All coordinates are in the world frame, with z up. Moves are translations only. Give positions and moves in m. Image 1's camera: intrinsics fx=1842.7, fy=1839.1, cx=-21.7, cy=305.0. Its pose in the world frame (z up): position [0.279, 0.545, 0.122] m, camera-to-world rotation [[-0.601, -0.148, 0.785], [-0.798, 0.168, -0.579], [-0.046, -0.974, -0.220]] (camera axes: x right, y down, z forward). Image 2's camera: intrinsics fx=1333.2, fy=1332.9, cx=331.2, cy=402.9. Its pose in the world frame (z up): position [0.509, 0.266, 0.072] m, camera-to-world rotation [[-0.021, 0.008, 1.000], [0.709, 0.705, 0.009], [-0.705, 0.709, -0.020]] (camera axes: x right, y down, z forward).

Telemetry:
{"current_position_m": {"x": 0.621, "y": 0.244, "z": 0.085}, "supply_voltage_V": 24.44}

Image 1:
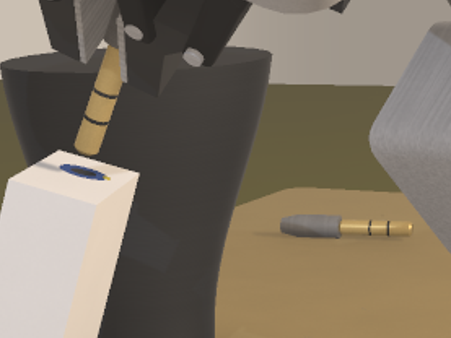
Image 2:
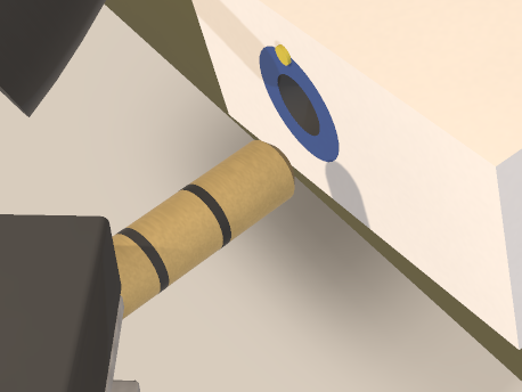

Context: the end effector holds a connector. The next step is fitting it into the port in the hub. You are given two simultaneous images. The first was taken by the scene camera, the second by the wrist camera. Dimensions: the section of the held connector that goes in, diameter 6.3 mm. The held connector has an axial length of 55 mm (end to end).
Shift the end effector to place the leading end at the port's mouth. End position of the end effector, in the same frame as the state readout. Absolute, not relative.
{"x": 0.626, "y": 0.241, "z": 0.079}
